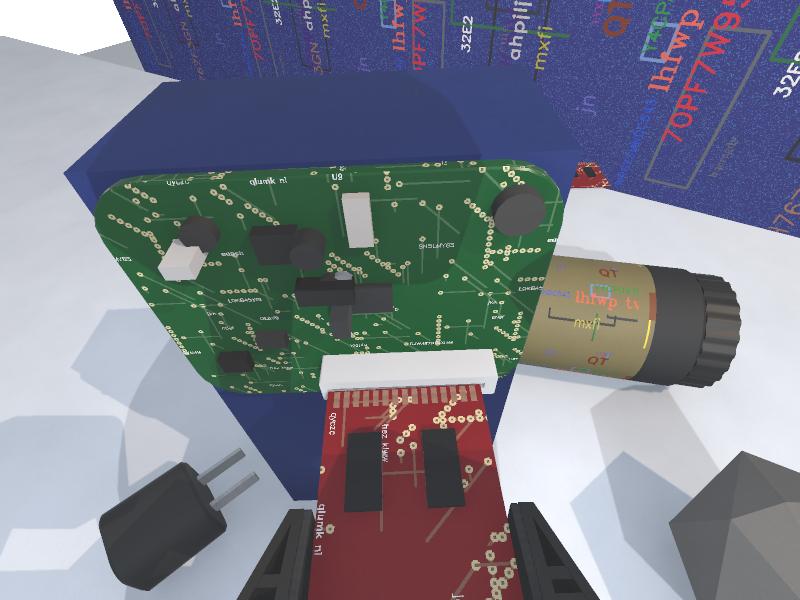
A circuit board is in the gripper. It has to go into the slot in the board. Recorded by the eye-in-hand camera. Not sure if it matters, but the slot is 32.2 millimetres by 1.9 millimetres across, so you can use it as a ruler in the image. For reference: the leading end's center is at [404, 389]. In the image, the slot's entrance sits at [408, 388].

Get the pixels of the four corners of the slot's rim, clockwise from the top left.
[332, 389], [485, 383], [484, 388], [333, 393]

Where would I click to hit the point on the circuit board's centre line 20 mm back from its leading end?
[409, 488]

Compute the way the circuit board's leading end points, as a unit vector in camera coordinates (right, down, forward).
[-0.04, -0.72, 0.69]

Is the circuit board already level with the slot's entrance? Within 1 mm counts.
Yes

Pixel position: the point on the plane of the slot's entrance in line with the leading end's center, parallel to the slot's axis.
[404, 387]

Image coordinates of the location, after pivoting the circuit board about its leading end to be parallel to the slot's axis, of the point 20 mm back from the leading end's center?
[407, 488]

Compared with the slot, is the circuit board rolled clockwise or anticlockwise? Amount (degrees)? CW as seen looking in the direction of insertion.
0°

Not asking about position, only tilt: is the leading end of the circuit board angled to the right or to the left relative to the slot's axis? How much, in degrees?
Left, 1°

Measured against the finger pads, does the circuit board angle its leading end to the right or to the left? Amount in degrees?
Left, 1°

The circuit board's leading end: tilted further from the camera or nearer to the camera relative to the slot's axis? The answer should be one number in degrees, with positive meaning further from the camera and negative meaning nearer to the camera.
0
